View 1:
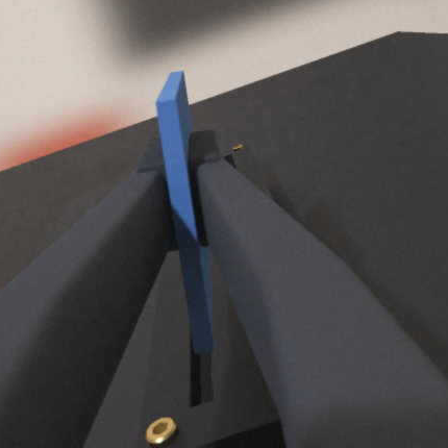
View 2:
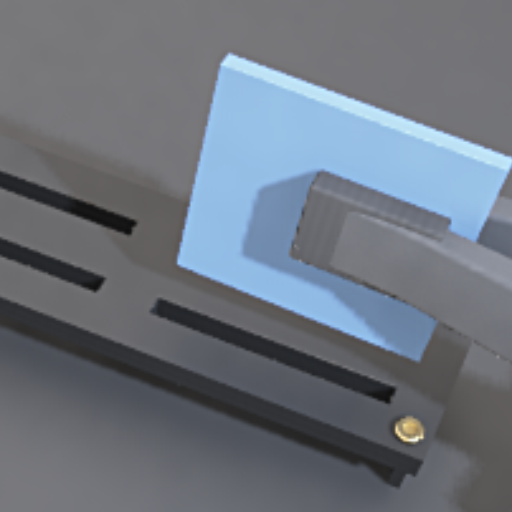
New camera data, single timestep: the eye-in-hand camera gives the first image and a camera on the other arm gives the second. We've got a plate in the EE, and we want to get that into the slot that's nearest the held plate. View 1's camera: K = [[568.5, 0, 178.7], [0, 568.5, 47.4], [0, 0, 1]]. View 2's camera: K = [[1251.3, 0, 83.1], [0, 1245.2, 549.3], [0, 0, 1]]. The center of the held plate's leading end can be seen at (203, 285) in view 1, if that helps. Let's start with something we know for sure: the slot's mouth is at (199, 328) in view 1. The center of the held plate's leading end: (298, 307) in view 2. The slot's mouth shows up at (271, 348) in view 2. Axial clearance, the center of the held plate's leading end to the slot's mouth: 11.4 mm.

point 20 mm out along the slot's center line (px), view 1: (173, 255)
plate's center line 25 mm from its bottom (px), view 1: (188, 188)
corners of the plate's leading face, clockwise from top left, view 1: (196, 241), (209, 239), (214, 352), (194, 354)
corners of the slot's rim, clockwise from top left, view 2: (158, 296), (396, 386), (389, 403), (150, 312)
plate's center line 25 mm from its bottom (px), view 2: (327, 220)
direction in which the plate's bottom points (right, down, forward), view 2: [-0.10, 0.57, 0.82]
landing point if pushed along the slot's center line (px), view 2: (290, 336)
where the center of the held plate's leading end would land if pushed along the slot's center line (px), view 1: (218, 327)
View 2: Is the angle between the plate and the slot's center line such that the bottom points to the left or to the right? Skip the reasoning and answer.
left
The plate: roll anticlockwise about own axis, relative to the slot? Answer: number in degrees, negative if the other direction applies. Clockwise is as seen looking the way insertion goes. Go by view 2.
-1
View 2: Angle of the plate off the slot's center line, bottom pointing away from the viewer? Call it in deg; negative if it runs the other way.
-11
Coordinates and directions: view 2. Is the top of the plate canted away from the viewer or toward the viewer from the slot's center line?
away
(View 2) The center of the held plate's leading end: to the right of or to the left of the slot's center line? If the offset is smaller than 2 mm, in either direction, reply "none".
right
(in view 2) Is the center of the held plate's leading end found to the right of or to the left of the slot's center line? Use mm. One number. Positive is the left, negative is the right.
-3.6
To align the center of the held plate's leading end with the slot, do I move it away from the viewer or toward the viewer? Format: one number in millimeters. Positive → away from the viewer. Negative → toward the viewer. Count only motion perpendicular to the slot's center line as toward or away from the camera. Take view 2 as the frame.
-4.6
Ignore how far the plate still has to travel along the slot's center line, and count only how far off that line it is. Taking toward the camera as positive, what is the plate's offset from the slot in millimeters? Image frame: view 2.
-4.6 mm
